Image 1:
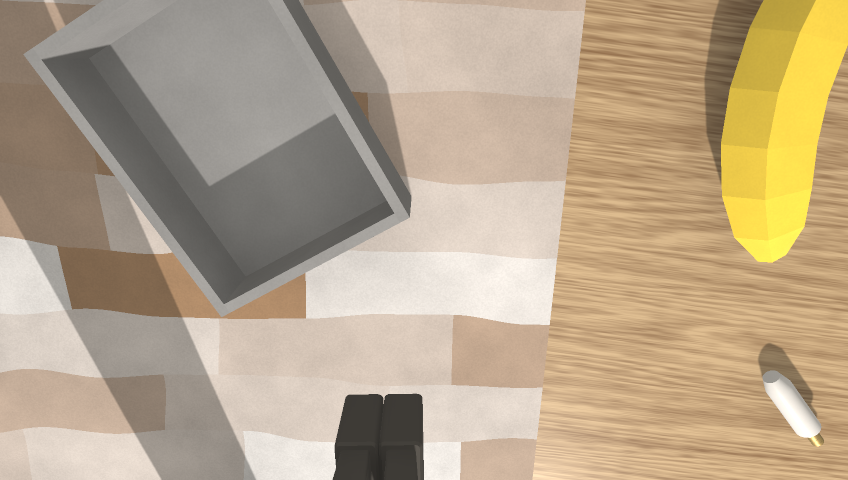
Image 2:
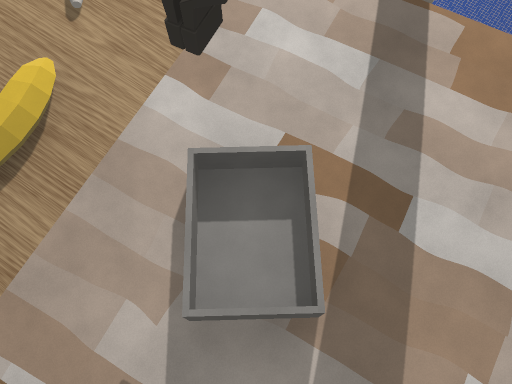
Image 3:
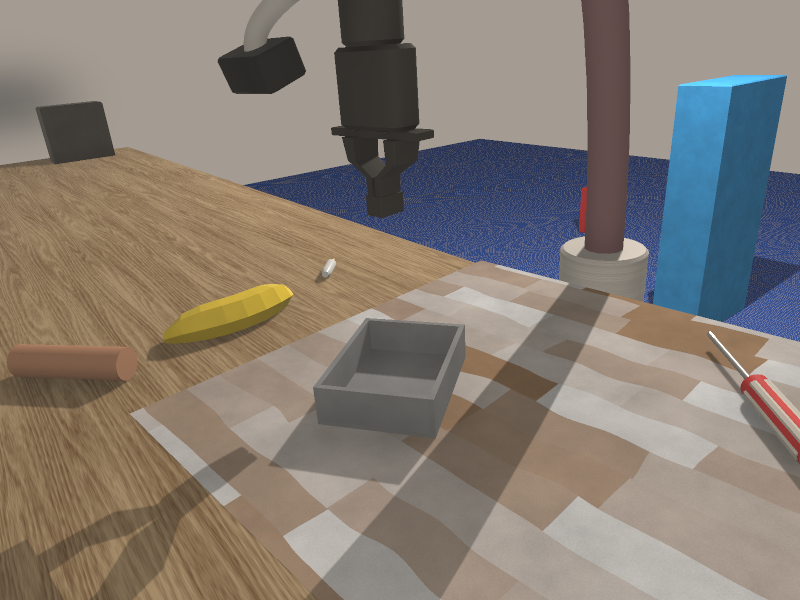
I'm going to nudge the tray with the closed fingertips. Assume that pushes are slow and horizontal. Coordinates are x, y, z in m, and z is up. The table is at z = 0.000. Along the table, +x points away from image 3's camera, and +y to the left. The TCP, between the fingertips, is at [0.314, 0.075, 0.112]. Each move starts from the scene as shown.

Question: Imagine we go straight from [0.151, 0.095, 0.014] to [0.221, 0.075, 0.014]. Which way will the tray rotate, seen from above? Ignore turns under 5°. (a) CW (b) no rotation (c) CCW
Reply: b

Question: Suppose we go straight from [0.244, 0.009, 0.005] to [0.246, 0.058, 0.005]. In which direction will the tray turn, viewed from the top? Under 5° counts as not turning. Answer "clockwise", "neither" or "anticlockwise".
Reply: anticlockwise

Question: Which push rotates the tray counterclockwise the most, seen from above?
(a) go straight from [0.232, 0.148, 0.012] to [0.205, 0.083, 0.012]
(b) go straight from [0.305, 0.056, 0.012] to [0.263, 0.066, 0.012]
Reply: (a)

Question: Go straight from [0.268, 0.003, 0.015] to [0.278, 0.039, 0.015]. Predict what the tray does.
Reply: It slides, and turns counterclockwise by about 20° (seen from above).

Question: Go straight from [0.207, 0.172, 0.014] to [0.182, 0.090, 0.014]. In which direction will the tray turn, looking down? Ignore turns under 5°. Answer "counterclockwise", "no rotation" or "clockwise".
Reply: counterclockwise

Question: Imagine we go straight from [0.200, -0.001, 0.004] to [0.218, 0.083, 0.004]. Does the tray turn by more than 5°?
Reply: Yes

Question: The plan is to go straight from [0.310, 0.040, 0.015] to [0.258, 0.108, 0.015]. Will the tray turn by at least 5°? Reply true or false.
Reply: true

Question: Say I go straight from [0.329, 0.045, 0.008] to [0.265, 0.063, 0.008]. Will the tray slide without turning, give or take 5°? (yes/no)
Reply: yes
